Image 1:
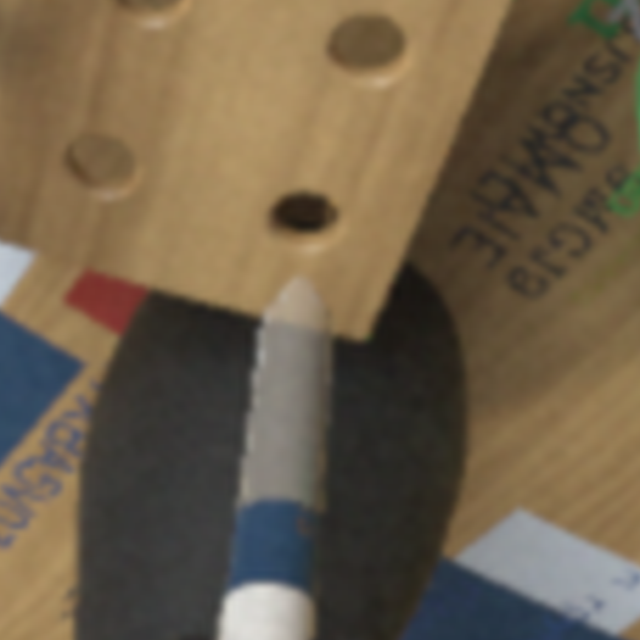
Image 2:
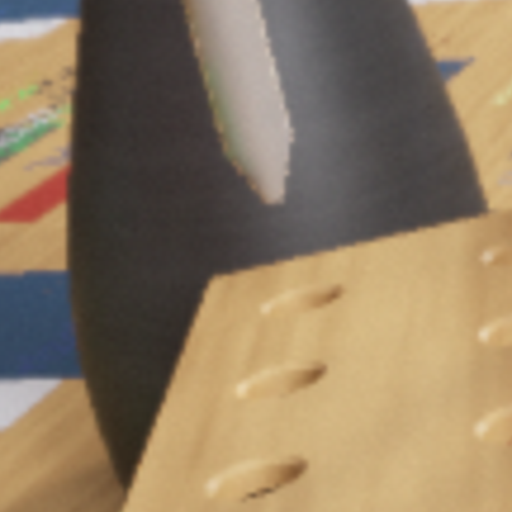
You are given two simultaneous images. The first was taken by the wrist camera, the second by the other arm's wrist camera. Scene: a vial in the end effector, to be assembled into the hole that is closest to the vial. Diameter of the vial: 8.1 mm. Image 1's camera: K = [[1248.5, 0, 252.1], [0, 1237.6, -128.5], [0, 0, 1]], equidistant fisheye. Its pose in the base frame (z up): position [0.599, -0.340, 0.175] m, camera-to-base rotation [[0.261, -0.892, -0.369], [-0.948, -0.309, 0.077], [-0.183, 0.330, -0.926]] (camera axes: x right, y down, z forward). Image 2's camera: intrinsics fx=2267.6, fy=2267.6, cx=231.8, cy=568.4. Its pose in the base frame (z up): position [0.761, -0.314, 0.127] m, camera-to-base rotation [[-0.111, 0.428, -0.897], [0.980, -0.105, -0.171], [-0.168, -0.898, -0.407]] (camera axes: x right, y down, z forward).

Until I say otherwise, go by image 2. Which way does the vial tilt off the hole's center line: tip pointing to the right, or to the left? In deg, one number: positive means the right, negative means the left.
0

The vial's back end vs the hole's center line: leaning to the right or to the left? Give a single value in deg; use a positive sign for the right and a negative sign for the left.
0
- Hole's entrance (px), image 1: [305, 222]
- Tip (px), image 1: [302, 283]
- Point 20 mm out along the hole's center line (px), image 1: [296, 323]
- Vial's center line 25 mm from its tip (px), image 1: [287, 431]
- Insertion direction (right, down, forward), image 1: [0.09, -0.36, 0.93]
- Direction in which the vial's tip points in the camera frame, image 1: [0.09, -0.36, 0.93]
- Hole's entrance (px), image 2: [302, 299]
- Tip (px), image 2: [273, 201]
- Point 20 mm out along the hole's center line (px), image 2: [258, 140]
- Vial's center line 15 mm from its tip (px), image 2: [240, 78]
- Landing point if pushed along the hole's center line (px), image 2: [300, 300]
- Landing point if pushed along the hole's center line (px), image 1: [307, 222]
